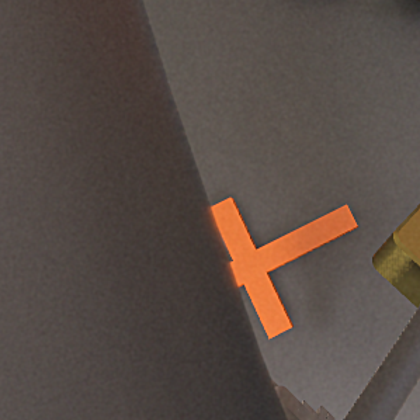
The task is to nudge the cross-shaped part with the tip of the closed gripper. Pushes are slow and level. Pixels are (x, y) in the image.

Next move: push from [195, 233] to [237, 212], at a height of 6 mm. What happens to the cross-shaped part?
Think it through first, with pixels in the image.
In the image, it goes mostly right.
The center of mass is at [250, 266].
The push's line passes above the center of mass.
Pushing right, above the center of mass, turns it clockwise.
Answer: It slides, and turns clockwise by about 20° (seen from above).
